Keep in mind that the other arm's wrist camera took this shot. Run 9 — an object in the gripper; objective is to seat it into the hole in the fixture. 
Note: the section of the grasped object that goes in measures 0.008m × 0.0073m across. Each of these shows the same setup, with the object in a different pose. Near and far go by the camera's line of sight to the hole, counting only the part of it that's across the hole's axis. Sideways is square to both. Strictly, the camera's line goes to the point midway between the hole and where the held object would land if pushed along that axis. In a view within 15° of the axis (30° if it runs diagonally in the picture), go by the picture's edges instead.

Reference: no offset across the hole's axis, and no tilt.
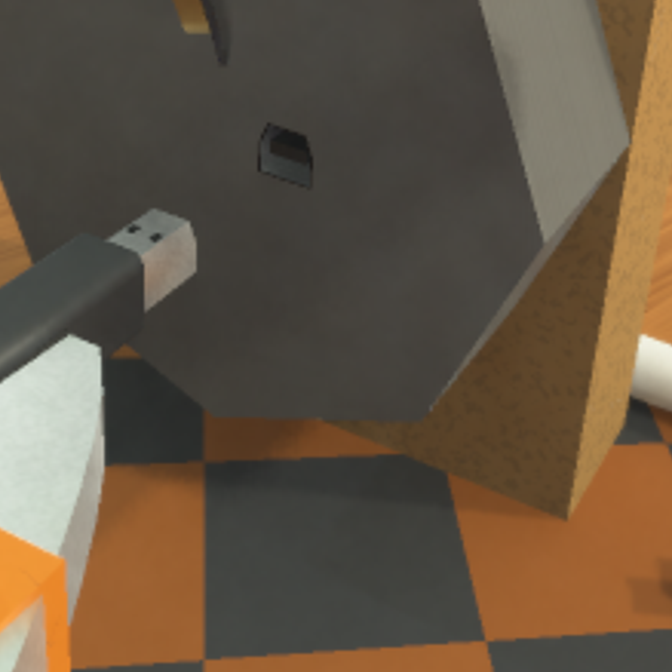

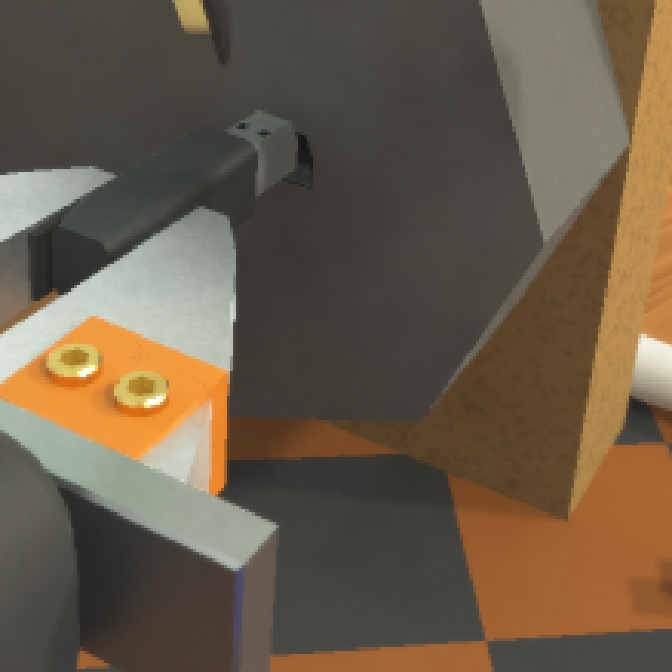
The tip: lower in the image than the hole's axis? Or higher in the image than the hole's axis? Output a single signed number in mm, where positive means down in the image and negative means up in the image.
-3.0
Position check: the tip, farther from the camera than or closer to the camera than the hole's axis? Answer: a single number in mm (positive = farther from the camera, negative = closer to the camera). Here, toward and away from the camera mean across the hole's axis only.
-3.1
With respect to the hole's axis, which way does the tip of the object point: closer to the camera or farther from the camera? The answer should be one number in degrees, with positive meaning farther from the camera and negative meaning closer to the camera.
1
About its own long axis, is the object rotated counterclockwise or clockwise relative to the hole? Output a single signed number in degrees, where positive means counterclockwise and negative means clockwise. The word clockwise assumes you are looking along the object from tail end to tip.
-1
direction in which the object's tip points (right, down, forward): [0.43, -0.34, 0.83]

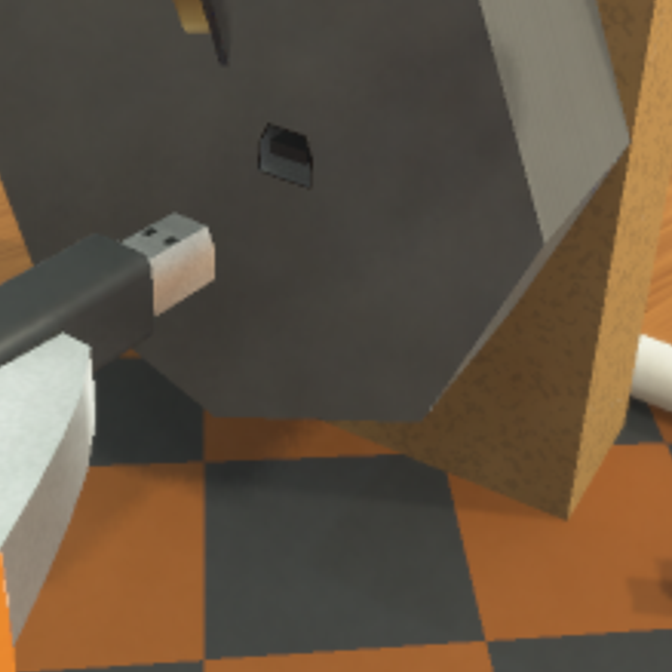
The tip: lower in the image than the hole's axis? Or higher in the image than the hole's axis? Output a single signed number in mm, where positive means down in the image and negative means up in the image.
2.1
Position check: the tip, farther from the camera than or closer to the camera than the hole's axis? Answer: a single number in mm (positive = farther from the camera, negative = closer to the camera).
-3.5
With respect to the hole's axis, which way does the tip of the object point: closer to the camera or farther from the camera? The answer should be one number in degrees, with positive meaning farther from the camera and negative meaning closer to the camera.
-5
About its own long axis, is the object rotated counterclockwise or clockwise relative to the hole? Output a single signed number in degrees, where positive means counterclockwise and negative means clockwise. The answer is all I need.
3
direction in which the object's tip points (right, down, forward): [0.54, -0.32, 0.78]

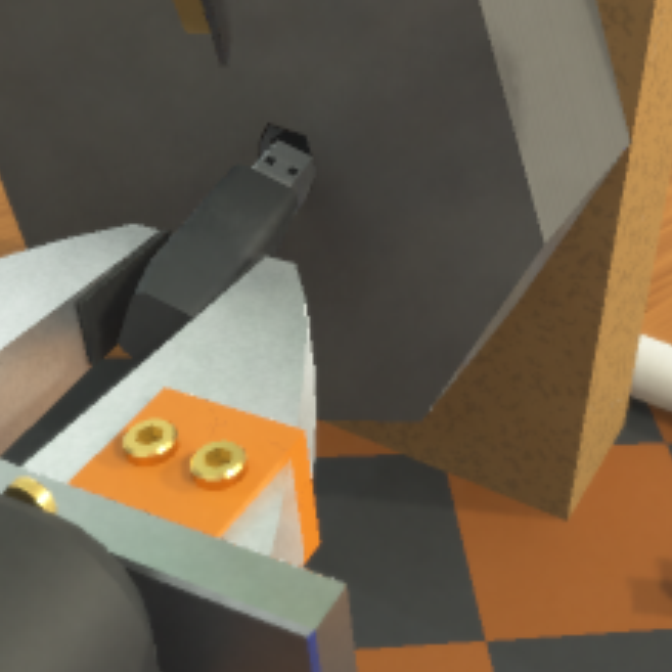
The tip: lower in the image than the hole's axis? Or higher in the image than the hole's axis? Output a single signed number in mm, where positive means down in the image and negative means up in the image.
1.8
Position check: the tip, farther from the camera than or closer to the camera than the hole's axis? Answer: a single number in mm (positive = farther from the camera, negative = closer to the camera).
-2.1
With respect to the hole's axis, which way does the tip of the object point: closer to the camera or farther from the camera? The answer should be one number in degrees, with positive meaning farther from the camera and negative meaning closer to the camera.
7
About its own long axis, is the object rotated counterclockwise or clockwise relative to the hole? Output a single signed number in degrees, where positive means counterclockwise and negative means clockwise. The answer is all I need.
-16
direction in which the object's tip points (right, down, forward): [0.26, -0.42, 0.87]
